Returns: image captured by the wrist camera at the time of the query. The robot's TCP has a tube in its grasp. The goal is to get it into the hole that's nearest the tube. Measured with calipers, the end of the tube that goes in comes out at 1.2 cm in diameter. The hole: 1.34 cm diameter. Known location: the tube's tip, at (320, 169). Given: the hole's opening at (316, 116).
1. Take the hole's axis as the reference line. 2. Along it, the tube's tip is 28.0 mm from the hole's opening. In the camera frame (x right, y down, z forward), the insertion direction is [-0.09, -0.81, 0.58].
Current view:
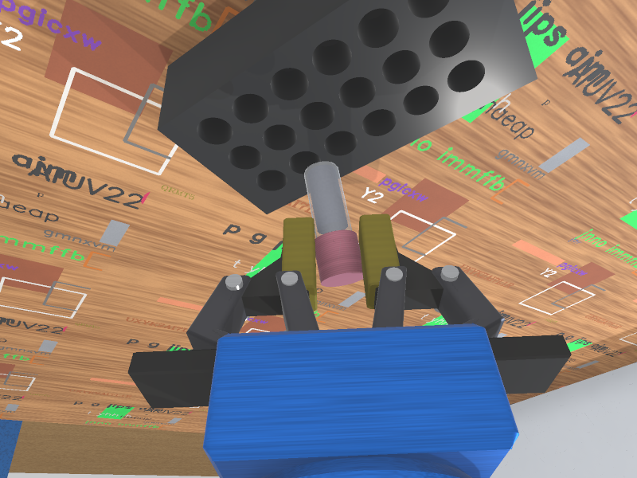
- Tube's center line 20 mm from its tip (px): (331, 222)
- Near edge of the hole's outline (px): (315, 101)
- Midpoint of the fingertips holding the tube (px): (336, 228)
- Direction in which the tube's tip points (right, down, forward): [-0.18, -0.92, 0.35]
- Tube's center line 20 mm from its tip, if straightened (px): (326, 215)
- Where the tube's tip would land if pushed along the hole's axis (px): (314, 115)
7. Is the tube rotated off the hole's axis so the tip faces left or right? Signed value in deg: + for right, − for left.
-4
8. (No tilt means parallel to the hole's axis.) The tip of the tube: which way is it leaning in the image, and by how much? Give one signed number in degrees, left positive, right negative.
4°
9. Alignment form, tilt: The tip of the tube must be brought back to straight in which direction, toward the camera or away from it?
The tip must be brought back 15° away from the camera.
